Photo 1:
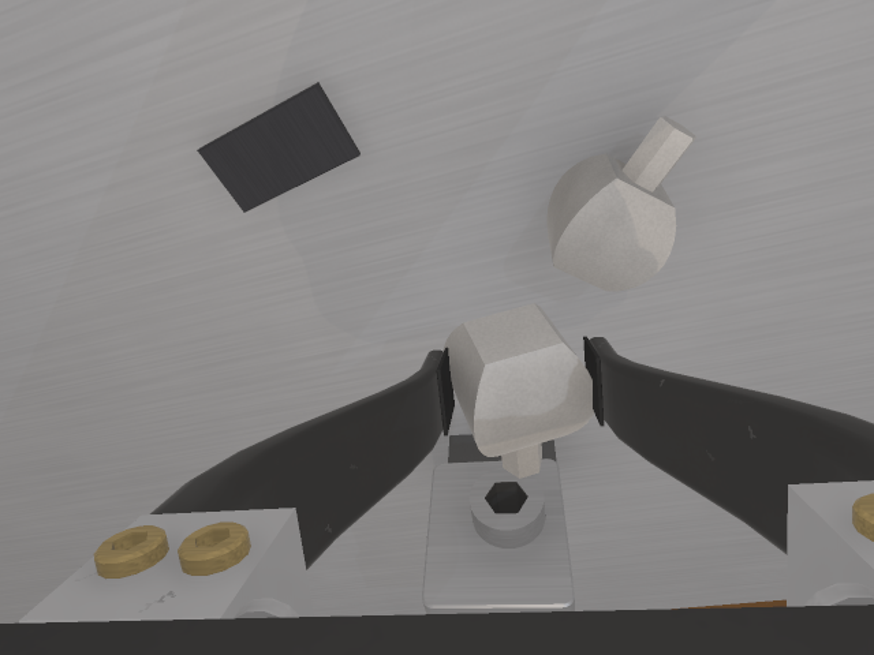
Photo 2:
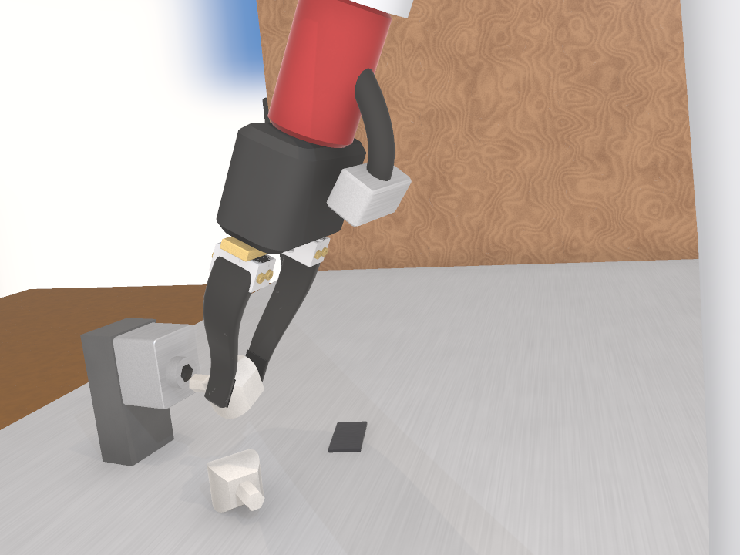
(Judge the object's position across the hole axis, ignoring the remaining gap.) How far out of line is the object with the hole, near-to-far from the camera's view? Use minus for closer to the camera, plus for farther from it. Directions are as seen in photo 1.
+3.8 mm

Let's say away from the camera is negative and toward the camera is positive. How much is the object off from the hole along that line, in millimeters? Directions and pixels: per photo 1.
-3.8 mm

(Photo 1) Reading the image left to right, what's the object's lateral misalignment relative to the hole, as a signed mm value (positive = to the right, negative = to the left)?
+5.7 mm

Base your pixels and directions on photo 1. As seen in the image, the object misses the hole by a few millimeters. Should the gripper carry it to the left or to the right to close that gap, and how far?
To the left, 5.7 mm

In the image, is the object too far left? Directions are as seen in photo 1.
No

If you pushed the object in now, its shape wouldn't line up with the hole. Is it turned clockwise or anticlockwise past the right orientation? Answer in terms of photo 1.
It's turned anticlockwise past it.
